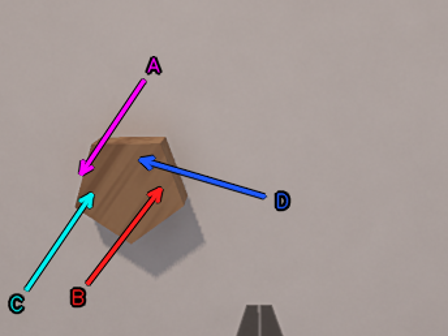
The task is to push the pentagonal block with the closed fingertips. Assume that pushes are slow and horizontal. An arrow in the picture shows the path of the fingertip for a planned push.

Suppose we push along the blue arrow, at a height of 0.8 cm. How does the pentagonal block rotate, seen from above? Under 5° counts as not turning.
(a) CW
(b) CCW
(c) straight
b
